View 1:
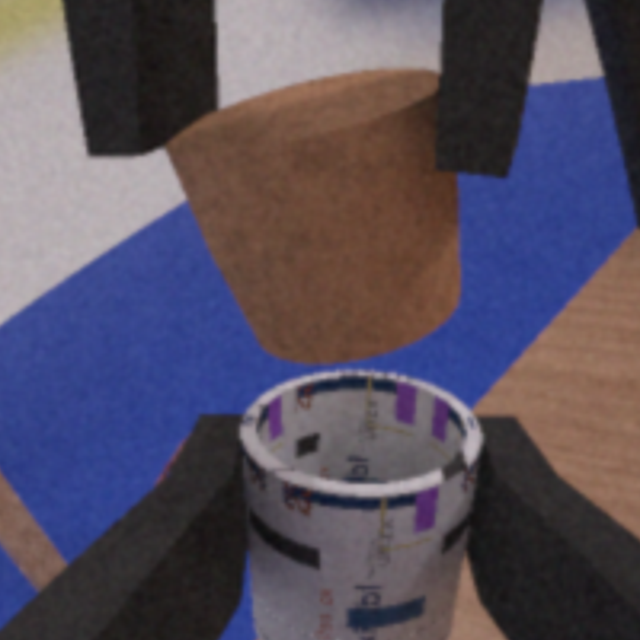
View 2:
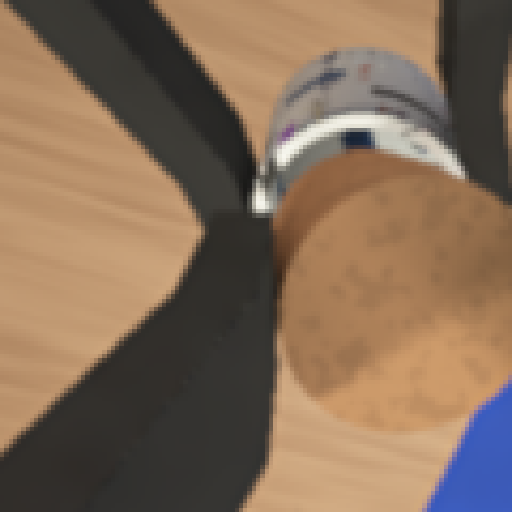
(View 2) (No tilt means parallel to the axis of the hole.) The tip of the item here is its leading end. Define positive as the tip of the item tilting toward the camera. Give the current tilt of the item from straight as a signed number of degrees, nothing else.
-8.1

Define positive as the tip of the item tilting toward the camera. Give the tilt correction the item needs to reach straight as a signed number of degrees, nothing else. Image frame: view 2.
8.1

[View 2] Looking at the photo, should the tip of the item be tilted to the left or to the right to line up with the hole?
To the right.

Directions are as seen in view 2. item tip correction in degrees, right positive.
12.7

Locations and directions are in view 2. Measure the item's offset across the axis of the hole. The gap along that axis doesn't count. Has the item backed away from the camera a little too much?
No
